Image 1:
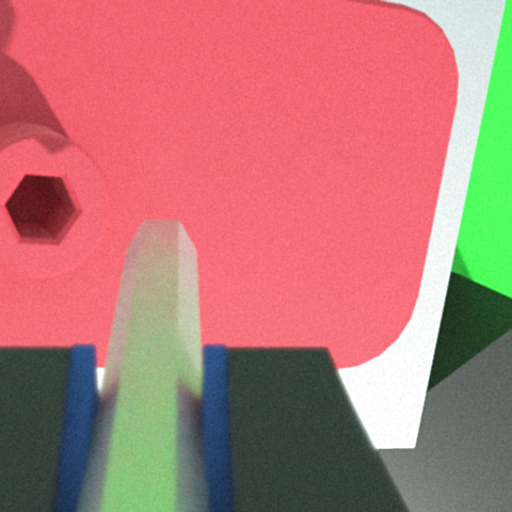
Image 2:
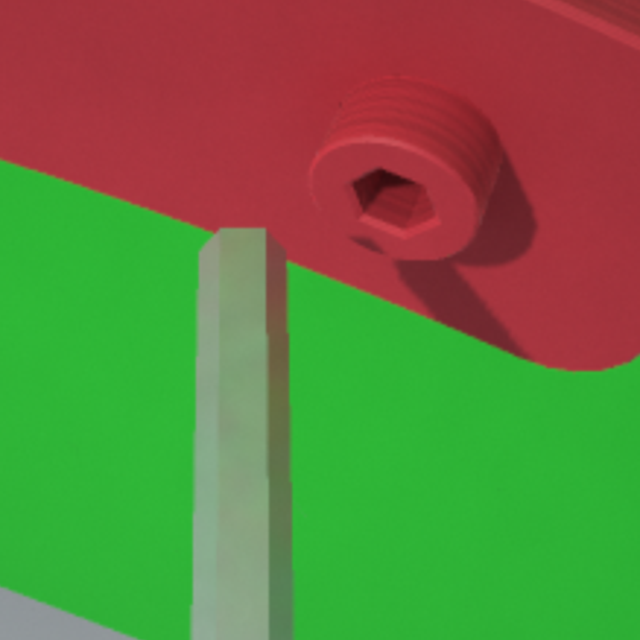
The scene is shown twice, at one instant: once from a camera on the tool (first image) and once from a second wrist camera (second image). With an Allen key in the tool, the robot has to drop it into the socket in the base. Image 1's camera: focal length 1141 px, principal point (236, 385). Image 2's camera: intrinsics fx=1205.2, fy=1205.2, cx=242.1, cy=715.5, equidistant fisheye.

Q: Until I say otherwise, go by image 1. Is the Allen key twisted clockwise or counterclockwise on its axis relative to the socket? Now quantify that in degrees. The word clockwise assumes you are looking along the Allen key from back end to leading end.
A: counterclockwise, 8 degrees

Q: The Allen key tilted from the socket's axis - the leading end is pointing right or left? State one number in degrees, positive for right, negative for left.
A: +21

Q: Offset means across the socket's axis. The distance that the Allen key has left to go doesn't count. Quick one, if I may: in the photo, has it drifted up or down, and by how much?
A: Down, 2.9 mm

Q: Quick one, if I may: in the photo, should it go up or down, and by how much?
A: Up, 2.9 mm
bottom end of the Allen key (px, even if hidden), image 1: (161, 248)
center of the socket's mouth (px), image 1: (41, 208)
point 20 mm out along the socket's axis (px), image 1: (91, 248)
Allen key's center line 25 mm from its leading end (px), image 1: (156, 316)
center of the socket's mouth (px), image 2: (391, 204)
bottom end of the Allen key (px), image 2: (242, 247)
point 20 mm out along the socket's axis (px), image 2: (322, 368)
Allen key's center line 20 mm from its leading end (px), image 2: (242, 445)
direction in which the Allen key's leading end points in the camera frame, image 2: [0.00, -0.96, 0.27]
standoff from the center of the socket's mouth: 12.1 mm
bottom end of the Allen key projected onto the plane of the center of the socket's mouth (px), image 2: (289, 154)
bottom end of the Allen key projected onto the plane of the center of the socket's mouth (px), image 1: (127, 224)
